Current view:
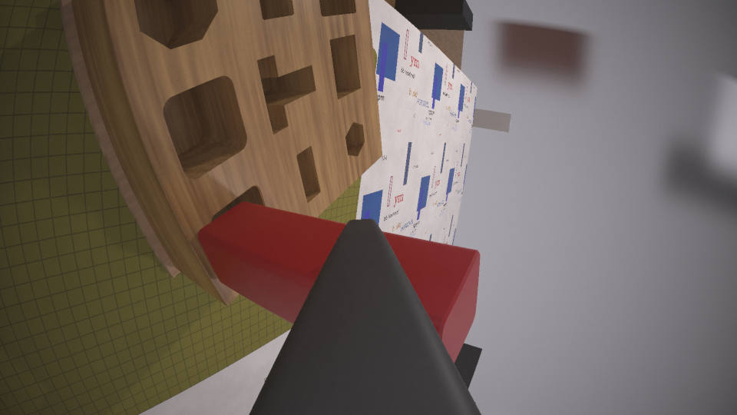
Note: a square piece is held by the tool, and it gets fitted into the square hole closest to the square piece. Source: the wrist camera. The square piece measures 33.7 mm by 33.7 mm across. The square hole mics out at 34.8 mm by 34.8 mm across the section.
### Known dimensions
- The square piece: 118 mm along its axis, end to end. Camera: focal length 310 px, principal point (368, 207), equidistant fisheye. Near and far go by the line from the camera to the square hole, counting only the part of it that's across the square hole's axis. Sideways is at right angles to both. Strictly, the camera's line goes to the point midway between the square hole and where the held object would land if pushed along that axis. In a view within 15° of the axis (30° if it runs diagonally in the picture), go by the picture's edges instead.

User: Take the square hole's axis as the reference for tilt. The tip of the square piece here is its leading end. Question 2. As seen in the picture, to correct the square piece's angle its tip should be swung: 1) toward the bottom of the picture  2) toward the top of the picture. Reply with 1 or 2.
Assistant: 2
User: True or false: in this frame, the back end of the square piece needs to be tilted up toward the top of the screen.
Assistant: False
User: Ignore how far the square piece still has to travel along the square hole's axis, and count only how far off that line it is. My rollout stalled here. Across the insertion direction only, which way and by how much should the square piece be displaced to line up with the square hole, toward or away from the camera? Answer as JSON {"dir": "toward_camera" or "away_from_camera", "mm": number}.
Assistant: {"dir": "away_from_camera", "mm": 6.0}
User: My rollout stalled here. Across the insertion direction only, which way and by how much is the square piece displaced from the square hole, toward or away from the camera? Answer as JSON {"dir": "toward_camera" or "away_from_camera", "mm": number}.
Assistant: {"dir": "toward_camera", "mm": 6.0}
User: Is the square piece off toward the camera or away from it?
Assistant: toward
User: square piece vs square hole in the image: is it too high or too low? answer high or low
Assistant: low
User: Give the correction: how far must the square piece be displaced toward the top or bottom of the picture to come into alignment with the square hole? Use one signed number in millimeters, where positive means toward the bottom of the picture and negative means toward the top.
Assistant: -10.1 mm
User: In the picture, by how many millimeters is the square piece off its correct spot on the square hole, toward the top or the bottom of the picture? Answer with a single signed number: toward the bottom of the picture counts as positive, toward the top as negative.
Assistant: +10.1 mm
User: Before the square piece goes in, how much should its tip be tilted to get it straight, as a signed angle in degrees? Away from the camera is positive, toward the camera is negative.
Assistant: -6.8°
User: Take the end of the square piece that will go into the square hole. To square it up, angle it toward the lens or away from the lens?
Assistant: Toward the lens
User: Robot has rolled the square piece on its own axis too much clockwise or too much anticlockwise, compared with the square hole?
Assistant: clockwise
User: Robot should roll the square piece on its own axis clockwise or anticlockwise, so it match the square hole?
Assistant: anticlockwise
